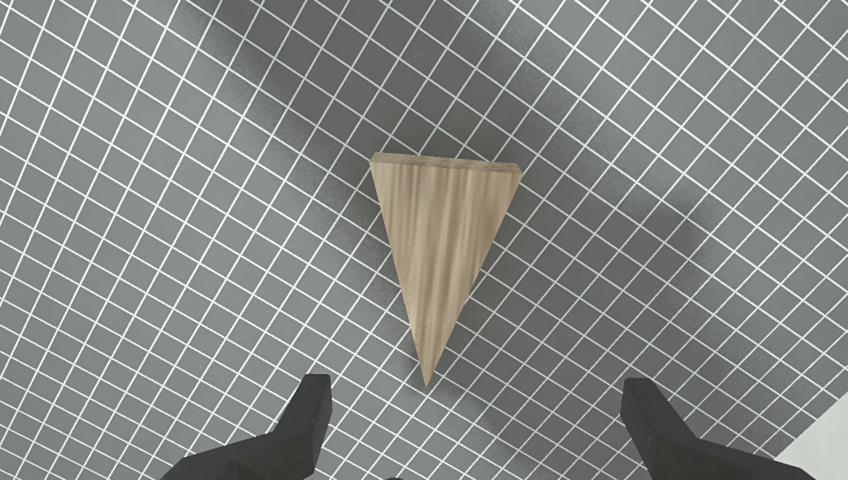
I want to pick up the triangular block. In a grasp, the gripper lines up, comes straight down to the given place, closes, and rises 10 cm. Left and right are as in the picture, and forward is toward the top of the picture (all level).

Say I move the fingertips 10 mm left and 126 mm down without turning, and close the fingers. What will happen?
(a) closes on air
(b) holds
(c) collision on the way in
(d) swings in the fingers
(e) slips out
b

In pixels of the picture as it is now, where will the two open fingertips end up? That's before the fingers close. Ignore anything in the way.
(360, 242) and (520, 243)

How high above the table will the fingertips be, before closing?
11 mm
